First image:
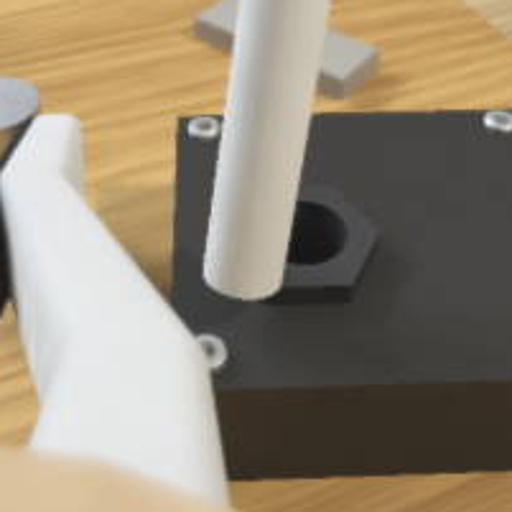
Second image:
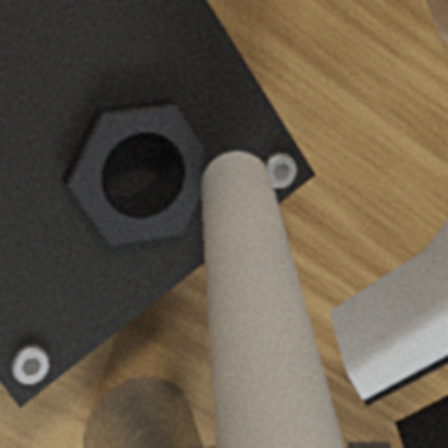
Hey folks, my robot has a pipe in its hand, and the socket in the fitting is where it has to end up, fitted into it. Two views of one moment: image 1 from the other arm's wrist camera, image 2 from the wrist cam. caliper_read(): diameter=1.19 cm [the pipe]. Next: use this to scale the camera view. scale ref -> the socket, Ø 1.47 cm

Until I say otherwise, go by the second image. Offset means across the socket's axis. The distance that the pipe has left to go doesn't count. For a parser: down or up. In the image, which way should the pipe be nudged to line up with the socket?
up

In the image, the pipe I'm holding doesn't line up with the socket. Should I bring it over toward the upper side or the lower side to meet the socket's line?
upper

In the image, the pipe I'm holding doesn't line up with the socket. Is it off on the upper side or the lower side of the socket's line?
lower

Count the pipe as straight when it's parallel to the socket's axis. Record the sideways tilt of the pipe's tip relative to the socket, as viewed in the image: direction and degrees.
Right, 17°

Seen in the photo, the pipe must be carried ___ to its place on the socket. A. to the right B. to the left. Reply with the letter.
B
